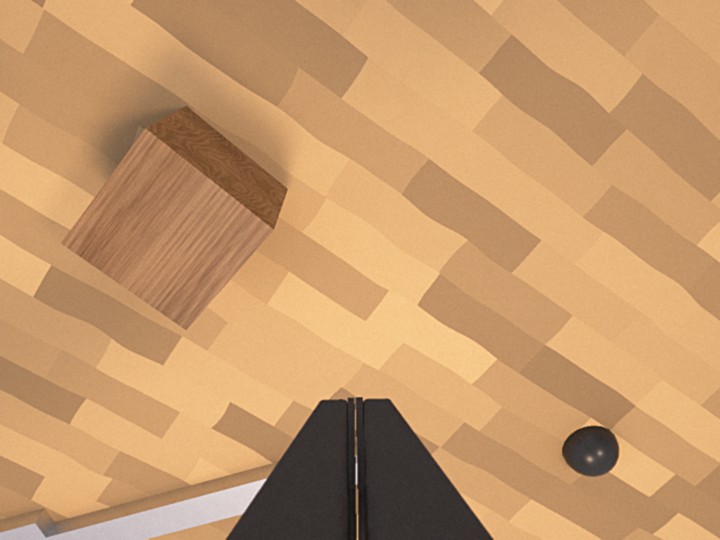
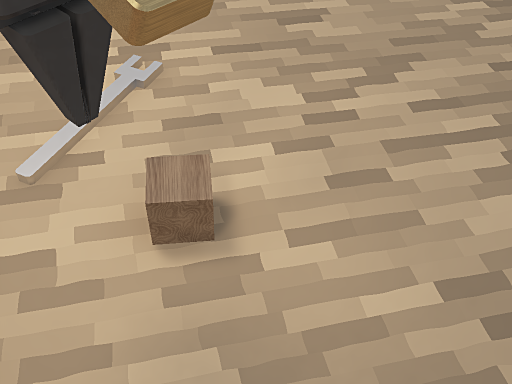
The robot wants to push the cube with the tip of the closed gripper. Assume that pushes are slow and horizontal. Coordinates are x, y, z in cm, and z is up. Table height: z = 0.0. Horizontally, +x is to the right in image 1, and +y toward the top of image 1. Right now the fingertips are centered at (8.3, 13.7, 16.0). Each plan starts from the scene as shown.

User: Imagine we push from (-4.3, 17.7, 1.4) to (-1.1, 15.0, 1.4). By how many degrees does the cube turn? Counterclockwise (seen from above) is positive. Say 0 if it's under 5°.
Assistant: 22

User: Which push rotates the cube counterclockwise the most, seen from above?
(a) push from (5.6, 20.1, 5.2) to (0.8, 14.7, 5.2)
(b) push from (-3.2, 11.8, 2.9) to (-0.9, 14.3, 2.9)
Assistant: (a)
